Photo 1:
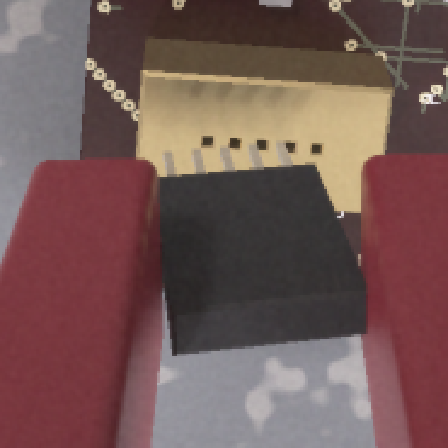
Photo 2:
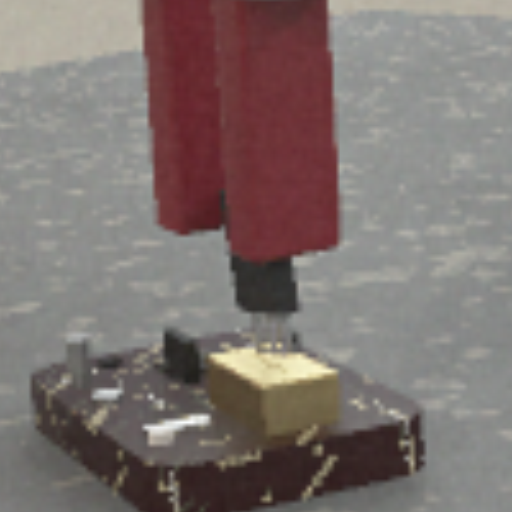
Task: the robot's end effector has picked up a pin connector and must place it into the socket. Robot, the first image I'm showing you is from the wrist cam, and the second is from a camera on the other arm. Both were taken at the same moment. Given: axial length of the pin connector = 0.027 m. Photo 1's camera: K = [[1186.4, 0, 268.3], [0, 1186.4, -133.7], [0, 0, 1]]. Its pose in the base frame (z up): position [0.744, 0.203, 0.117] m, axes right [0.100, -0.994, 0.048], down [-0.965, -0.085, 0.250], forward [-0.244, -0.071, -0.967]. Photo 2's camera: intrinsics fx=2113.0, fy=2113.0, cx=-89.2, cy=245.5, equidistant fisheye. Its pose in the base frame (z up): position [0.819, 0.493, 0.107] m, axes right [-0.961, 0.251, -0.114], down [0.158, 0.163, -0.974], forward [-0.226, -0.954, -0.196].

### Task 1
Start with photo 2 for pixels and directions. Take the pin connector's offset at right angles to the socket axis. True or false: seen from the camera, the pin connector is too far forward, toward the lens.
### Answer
True

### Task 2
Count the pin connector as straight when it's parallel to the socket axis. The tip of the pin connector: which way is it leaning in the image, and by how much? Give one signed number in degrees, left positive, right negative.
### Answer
-5°

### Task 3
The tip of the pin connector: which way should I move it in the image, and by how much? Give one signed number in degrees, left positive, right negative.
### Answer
5°

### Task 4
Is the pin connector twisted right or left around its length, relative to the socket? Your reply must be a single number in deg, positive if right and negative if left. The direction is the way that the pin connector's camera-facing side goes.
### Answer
+6

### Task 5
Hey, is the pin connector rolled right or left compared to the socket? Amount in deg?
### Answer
right, 6°

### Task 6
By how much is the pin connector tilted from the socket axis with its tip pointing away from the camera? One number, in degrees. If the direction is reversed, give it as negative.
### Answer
-5

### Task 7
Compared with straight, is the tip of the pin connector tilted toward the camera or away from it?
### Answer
The tip is tilted 5° toward the camera.
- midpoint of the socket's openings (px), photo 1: (262, 146)
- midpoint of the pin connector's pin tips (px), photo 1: (224, 150)
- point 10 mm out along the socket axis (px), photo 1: (267, 202)
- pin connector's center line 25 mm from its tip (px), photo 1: (268, 311)
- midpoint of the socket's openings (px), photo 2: (270, 363)
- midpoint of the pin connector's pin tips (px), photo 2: (275, 355)
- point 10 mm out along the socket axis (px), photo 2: (265, 302)
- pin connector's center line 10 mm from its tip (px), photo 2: (265, 292)
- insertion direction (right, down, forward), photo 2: [0.11, 0.97, 0.20]
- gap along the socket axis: 2 mm
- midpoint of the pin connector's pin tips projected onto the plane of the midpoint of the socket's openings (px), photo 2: (276, 369)
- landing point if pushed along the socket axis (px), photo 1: (224, 138)

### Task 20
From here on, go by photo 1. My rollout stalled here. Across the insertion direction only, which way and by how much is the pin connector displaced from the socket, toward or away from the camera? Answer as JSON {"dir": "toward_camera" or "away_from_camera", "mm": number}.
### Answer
{"dir": "toward_camera", "mm": 1}

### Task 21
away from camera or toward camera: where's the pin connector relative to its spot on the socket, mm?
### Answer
toward camera, 1 mm
